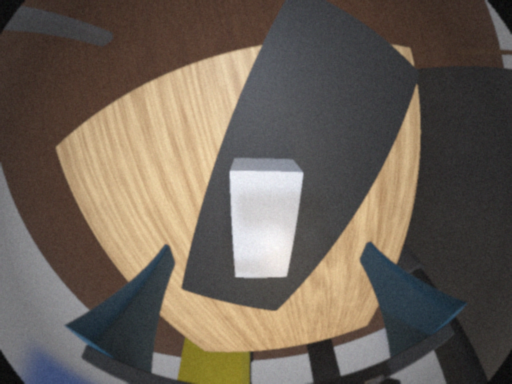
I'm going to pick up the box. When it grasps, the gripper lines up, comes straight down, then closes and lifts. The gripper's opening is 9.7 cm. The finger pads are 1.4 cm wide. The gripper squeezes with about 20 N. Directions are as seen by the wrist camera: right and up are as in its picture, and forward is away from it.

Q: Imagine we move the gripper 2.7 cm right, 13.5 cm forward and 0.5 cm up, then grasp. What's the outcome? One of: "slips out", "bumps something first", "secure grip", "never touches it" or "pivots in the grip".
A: bumps something first
